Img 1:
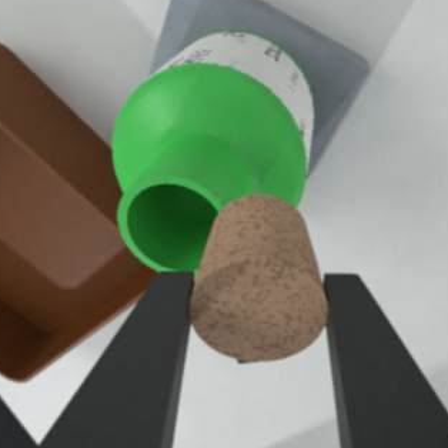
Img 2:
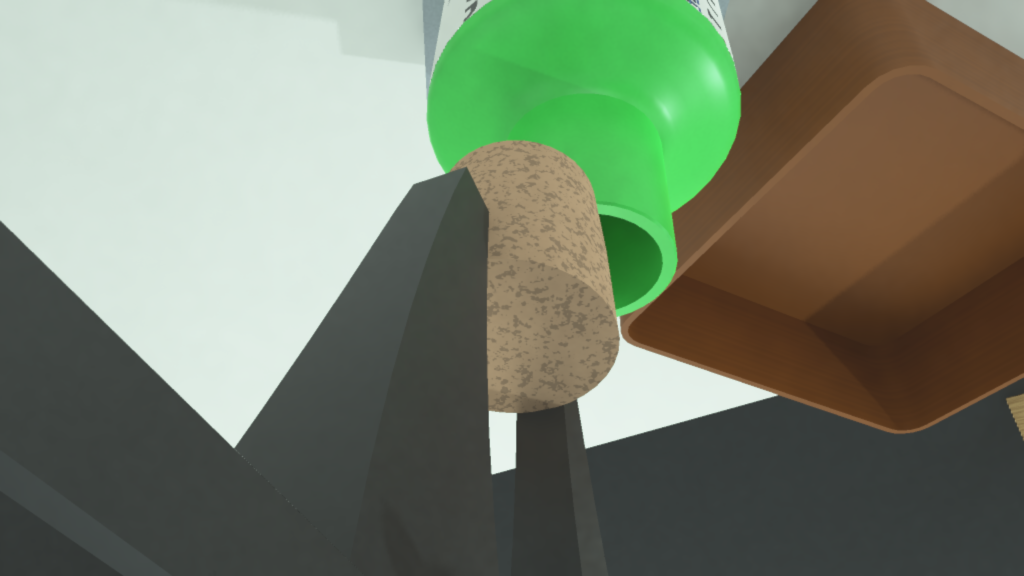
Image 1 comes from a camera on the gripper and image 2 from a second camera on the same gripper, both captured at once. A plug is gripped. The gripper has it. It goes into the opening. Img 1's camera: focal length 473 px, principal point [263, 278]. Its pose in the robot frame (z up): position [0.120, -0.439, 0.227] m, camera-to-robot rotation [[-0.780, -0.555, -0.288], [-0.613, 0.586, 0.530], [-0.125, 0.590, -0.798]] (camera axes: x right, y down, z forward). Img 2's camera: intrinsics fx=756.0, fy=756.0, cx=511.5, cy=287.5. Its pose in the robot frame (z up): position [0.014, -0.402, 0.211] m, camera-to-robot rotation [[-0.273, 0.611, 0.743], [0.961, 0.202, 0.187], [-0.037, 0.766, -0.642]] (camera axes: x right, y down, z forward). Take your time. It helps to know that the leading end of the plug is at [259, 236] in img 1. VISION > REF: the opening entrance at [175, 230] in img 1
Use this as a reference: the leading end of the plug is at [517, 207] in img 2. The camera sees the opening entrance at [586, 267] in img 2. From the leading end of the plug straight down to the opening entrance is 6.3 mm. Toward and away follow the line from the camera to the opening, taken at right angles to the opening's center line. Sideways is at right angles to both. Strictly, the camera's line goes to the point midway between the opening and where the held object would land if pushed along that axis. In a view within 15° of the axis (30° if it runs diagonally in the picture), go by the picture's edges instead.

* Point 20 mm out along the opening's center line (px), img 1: [152, 273]
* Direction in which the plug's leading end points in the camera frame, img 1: [0.00, -0.62, 0.78]
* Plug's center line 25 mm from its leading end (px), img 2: [509, 322]
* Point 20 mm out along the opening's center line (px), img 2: [589, 359]
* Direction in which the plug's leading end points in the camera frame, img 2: [0.05, -0.68, 0.74]
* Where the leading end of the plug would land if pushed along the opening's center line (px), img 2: [518, 179]
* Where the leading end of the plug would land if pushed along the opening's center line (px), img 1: [262, 224]
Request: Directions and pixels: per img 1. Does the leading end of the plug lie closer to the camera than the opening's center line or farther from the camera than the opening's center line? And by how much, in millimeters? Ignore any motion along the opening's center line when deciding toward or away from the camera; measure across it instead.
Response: Closer, 12.1 mm
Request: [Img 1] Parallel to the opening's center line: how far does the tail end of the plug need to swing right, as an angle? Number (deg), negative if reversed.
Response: -7
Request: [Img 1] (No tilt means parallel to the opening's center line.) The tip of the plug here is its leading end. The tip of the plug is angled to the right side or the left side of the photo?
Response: It is angled to the left side.
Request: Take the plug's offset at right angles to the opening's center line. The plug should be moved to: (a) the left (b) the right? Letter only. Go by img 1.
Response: a
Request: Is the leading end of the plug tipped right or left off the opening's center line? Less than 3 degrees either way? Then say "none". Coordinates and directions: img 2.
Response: none
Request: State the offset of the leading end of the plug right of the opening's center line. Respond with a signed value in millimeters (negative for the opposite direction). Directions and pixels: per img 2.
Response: -11.4
